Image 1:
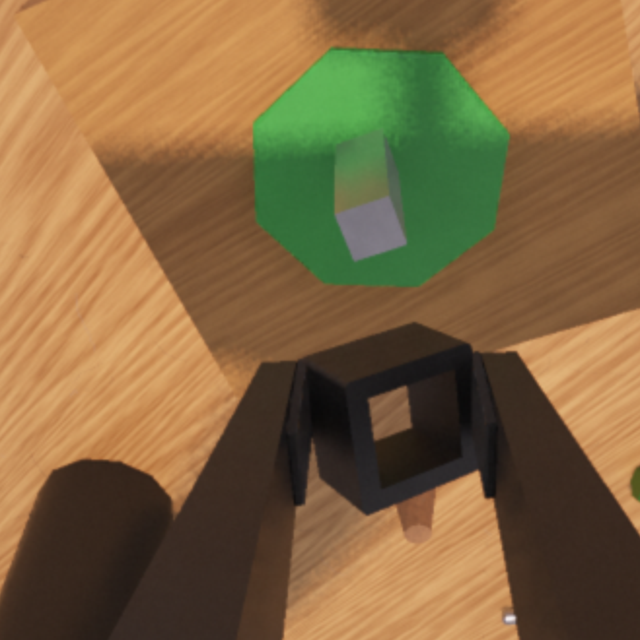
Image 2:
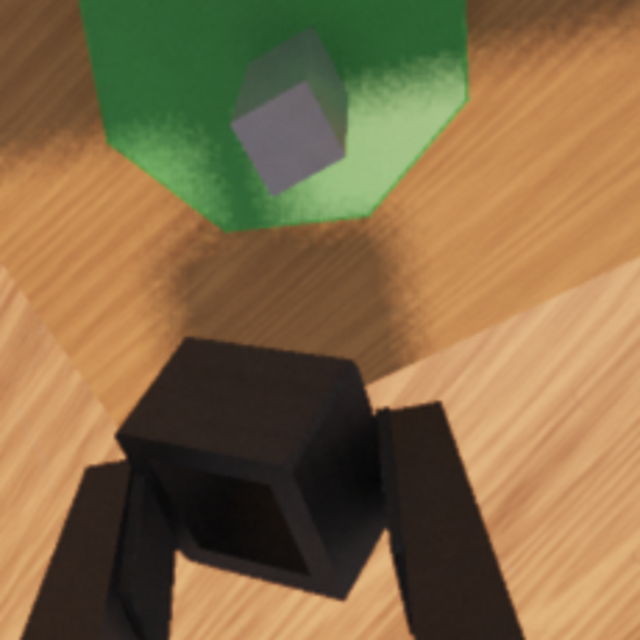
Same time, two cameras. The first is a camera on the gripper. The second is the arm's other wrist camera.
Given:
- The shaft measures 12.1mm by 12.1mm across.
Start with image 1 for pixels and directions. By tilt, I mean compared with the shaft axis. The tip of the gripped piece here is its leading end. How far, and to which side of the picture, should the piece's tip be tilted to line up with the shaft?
29.3° to the right
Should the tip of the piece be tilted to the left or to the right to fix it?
The tip should be tilted to the right.
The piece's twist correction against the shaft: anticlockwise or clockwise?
The twist correction is anticlockwise.
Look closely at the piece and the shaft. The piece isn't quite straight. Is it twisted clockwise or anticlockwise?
clockwise
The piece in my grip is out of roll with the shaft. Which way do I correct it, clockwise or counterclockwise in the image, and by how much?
Counterclockwise, by 16.8°.
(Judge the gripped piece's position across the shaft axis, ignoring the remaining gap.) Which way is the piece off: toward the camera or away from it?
Toward the camera, 8.4 mm.
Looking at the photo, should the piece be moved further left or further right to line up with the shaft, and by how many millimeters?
Further right, 2.0 mm
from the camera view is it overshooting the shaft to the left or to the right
to the left
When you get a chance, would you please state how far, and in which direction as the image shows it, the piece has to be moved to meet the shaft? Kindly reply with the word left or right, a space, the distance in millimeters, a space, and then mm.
right 2.0 mm
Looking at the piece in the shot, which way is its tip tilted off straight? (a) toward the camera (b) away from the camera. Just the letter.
b
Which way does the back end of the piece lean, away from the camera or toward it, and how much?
Toward the camera, 18.2 degrees.
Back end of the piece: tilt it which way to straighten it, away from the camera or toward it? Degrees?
Away from the camera, 18.2°
